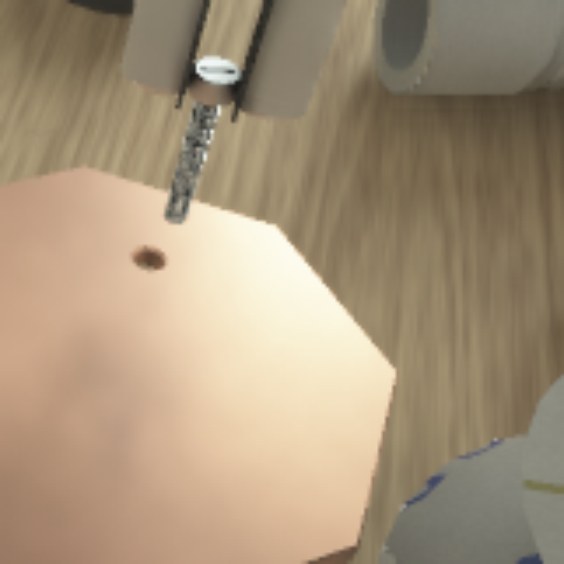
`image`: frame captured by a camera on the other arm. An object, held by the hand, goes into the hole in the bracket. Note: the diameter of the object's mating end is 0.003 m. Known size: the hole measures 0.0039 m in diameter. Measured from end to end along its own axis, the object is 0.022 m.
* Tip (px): x=174, y=217
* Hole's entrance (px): x=149, y=258
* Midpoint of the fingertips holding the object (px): x=213, y=84
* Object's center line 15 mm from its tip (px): x=203, y=118
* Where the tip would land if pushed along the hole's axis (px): x=161, y=265
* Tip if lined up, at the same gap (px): x=162, y=210
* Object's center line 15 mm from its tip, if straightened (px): x=202, y=121
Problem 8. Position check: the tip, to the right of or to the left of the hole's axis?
Right
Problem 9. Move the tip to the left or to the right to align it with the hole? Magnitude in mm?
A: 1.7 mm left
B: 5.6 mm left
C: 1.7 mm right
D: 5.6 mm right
A
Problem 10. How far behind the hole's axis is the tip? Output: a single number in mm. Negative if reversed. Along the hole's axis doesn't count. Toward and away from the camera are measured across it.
-0.8
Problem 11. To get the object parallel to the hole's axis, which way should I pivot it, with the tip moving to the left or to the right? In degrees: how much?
0°
